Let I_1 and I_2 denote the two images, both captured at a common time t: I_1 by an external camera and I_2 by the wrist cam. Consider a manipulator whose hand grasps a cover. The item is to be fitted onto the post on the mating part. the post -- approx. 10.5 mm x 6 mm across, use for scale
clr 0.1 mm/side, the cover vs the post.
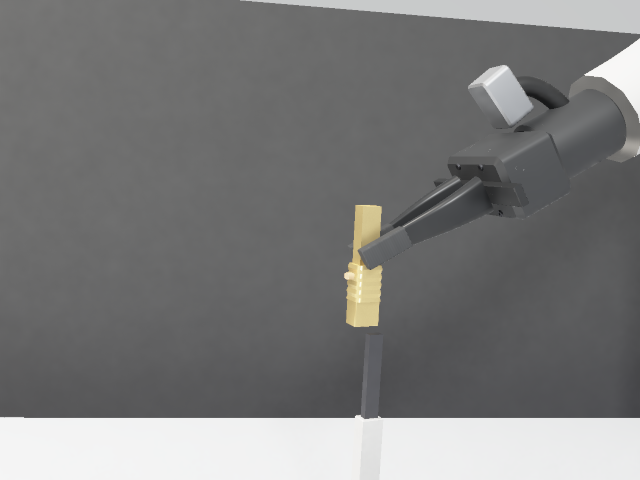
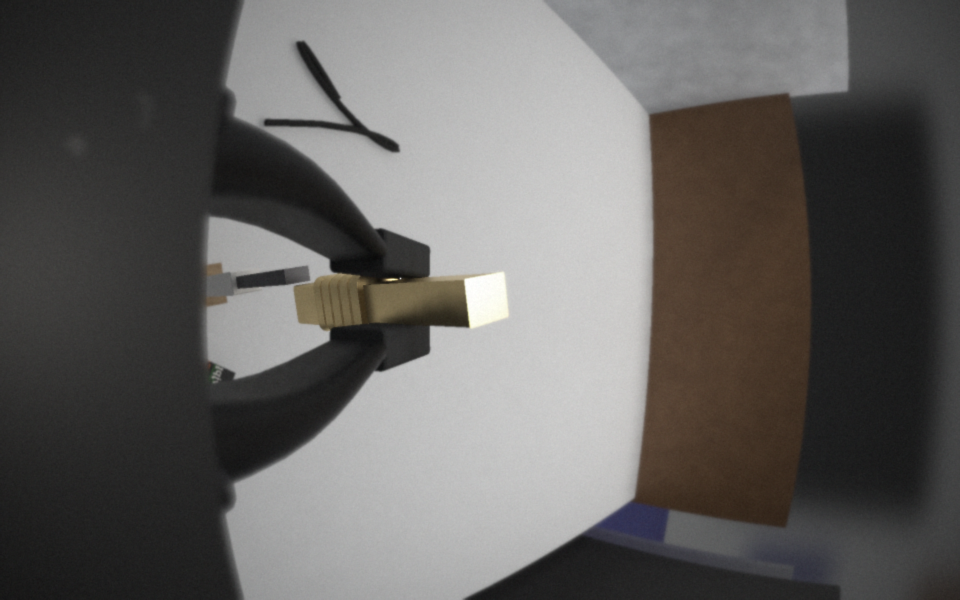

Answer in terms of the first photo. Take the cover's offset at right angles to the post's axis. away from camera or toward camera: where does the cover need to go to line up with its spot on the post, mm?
toward camera, 7.0 mm
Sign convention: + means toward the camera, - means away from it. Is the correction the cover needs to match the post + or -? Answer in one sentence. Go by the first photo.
The correction is +.
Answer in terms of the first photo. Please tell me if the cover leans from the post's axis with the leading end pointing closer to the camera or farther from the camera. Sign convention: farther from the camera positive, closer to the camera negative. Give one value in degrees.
0.4
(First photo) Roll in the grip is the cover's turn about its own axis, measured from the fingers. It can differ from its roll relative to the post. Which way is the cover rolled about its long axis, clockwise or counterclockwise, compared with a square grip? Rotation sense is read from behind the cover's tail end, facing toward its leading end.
counterclockwise
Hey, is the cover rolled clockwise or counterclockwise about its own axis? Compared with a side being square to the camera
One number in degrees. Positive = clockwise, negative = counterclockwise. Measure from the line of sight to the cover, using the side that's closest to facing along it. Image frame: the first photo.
-28.6
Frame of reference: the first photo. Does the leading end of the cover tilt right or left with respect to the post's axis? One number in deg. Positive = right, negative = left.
0.4
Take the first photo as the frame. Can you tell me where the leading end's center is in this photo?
(362, 324)
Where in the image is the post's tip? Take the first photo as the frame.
(374, 333)
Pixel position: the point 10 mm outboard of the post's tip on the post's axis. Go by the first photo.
(375, 319)
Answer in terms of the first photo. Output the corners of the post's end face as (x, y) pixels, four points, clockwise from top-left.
(365, 333), (378, 332), (383, 334), (370, 335)
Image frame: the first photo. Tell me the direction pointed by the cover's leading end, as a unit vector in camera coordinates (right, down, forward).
[-0.04, 0.99, 0.13]
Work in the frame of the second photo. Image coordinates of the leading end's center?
(317, 300)
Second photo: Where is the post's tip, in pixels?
(297, 275)
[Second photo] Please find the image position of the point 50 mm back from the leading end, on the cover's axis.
(399, 299)
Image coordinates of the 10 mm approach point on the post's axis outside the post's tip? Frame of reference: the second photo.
(309, 273)
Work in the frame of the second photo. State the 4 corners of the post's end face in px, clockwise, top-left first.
(283, 269), (308, 265), (310, 280), (286, 285)
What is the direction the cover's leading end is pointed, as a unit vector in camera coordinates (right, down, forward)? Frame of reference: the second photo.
[-0.76, 0.01, 0.65]
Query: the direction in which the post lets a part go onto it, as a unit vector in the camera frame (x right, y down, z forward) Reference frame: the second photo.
[-0.75, 0.00, 0.66]
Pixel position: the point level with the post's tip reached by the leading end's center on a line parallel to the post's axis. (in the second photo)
(311, 300)
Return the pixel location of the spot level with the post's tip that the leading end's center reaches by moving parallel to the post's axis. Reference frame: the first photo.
(361, 330)
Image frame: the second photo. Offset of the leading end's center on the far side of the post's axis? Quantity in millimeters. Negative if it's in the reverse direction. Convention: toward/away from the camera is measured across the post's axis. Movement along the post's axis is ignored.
5.5
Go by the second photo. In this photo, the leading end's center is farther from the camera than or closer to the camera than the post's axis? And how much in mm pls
farther, 5.5 mm
